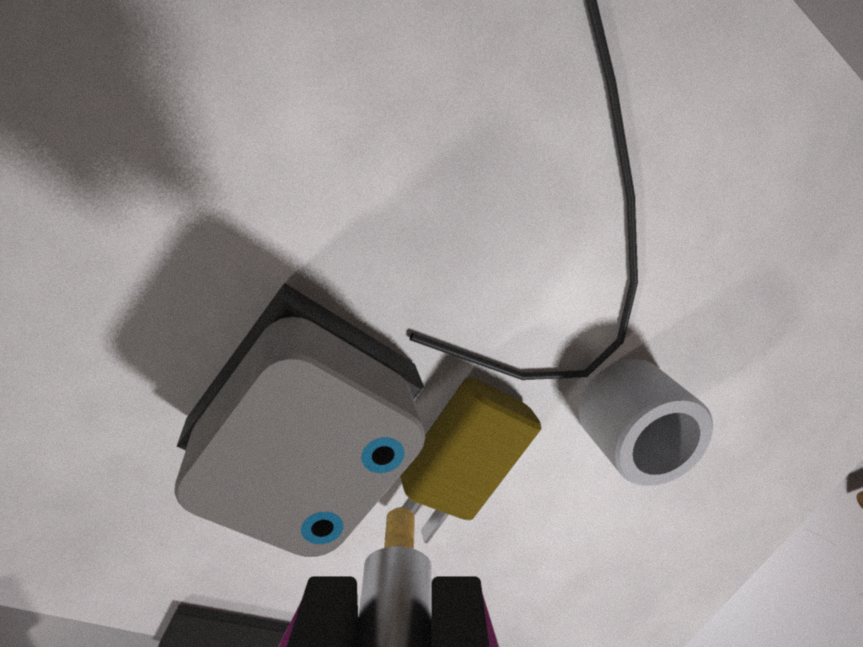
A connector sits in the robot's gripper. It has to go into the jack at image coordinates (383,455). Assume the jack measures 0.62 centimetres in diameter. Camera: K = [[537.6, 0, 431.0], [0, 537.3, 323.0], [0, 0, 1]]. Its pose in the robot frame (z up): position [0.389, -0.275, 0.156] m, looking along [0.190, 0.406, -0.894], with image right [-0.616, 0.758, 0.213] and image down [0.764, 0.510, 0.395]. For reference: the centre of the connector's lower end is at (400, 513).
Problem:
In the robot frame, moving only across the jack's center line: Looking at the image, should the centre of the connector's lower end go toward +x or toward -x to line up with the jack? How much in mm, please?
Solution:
+x, 10 mm

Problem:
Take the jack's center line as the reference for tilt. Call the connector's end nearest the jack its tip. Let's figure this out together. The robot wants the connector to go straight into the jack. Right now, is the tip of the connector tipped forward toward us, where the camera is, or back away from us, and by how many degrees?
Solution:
Forward toward us, 9 degrees.

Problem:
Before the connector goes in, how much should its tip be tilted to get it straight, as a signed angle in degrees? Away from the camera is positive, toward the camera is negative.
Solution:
+9°

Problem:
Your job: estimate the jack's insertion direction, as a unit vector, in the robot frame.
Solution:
[0.00, 0.00, -1.00]

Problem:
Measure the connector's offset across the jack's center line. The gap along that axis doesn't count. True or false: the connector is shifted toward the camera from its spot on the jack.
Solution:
True

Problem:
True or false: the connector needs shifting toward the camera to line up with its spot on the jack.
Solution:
False

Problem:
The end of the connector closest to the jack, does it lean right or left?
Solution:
It leans right.

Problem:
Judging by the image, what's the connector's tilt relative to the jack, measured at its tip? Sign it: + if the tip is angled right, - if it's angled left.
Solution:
14°

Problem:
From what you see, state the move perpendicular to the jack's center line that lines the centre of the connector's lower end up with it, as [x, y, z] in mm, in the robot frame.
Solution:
[9.5, 8.7, 0.0]
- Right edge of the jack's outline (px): (394, 452)
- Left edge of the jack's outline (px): (371, 458)
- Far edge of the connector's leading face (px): (402, 519)
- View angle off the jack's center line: 38 deg
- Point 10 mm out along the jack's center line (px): (388, 480)
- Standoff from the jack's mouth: 35 mm
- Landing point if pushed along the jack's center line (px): (378, 414)
